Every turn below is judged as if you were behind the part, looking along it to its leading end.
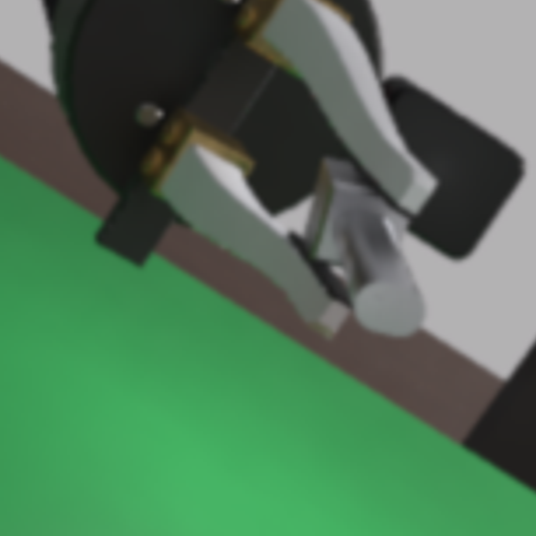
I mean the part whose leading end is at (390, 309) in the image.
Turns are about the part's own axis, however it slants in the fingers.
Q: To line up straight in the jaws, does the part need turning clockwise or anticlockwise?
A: anticlockwise
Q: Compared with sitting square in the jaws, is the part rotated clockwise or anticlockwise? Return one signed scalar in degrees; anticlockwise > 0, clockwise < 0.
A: -18.7
